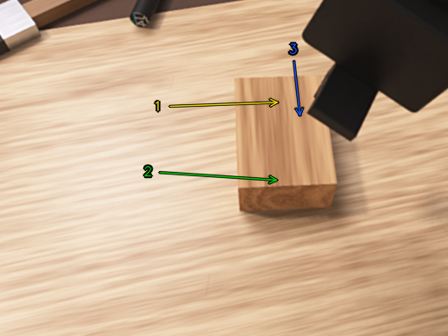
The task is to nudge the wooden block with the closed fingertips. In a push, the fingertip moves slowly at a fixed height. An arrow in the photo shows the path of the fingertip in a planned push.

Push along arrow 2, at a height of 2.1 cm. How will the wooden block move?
It slides, and turns counterclockwise by about 35° (seen from above).
